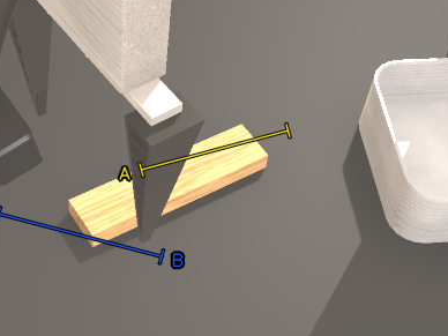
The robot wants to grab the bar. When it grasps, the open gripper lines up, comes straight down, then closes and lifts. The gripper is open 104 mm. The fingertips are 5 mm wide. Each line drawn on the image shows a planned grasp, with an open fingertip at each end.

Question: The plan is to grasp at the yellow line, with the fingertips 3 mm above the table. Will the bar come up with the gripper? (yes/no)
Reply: no
